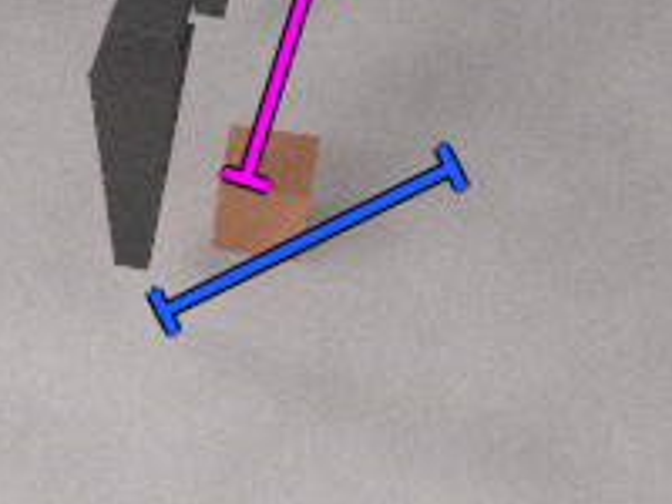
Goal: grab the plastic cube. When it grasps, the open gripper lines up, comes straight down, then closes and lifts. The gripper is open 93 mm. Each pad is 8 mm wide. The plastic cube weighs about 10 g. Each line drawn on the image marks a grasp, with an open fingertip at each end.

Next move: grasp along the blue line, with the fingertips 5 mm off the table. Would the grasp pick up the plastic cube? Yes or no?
No
